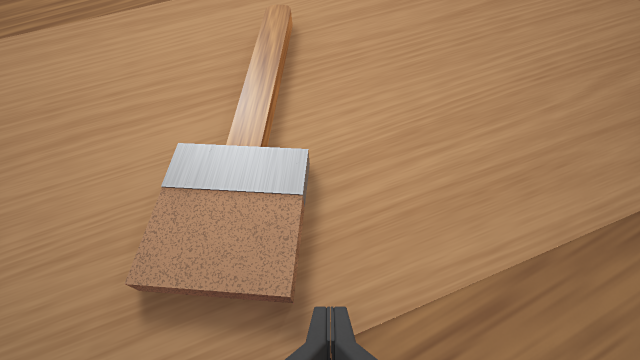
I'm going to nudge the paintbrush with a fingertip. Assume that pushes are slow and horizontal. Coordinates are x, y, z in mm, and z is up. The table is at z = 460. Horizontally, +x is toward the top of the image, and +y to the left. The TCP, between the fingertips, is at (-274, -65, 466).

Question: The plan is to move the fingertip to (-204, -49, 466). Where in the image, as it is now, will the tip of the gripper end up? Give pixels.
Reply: (297, 169)

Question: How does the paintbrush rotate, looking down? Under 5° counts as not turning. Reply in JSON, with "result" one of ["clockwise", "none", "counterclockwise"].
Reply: {"result": "none"}
